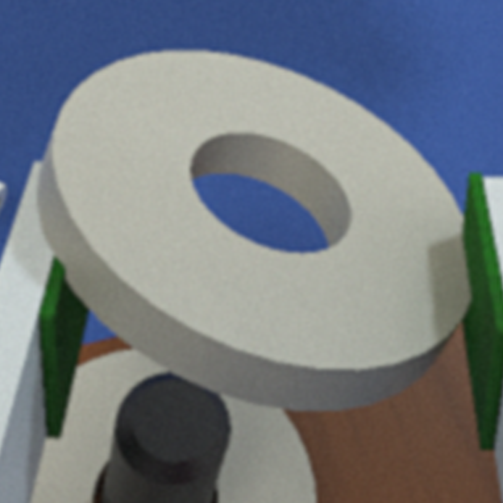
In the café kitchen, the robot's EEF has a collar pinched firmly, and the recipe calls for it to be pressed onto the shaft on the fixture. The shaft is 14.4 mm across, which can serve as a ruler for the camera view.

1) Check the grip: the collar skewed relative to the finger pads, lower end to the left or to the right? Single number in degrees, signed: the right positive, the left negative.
-19

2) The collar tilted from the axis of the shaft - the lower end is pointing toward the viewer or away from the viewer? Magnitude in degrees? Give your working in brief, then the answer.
If it were straight, the collar would be seen about 33° from end-on
It's seen about 52° from end-on
Its tail end leans 52 - 33 = 19° away from the viewer, so its lower end points toward the viewer
Answer: Toward, 19 degrees

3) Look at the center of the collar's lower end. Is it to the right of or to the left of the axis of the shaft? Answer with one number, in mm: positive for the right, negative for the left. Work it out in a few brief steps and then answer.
Lower end at [251, 231], shaft at [175, 419]
Gap along the axis ≈ 40.9 mm
Pushed straight on, it lands at [203, 409]
Its miss has a component of 25.2 px to the right
Scale that way ≈ 8.11 px/mm
Offset = 25.2 / 8.11 = 3.1 mm
Answer: 3.1

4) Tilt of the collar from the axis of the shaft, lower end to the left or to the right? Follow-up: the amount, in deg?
Left, 9 degrees

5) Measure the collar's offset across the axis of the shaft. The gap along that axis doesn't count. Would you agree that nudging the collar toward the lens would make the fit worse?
No

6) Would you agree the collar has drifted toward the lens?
No

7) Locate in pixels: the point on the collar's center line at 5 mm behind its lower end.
[269, 195]

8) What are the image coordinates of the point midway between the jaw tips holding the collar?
[279, 221]

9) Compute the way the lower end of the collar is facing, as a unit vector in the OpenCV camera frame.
[-0.37, 0.82, 0.44]

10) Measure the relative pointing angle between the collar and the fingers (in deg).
88 degrees

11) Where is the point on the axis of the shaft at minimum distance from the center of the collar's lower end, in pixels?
[217, 242]
